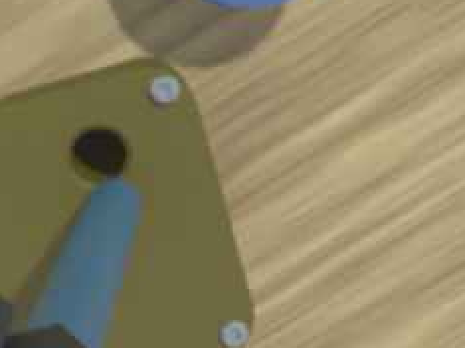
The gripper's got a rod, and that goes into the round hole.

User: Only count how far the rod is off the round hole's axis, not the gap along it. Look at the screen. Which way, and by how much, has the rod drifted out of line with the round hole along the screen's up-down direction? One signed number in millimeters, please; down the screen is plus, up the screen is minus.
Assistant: +8.9 mm
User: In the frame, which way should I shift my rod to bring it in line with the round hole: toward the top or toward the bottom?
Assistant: top
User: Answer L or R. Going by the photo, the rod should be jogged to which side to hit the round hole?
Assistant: L
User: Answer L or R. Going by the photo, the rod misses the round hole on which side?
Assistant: R
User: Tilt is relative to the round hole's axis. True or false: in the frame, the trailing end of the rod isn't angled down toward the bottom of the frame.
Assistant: False
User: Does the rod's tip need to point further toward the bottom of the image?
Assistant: Yes
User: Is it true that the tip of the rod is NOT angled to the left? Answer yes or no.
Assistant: yes
